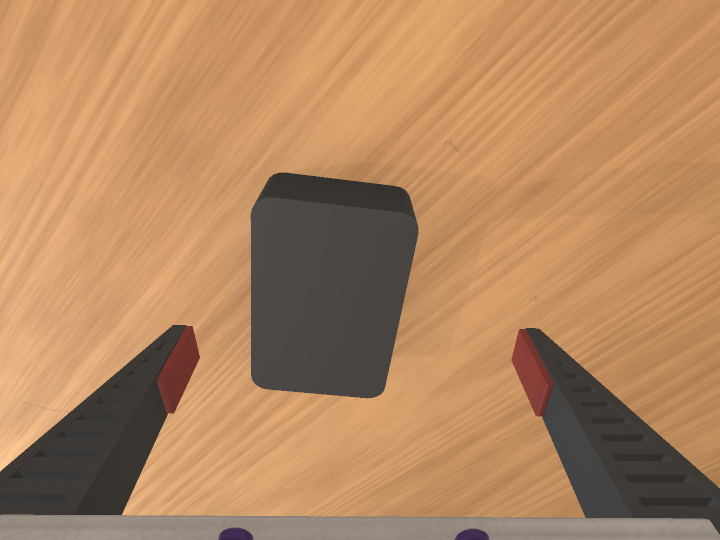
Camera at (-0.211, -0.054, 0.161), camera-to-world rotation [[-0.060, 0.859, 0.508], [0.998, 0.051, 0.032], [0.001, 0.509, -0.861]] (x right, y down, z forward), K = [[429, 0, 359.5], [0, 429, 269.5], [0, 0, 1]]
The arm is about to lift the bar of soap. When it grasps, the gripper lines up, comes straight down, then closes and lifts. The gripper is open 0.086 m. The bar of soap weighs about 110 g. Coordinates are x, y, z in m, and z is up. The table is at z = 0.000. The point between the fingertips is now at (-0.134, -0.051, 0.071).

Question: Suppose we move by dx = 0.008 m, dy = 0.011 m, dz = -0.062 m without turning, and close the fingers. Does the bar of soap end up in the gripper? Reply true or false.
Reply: false
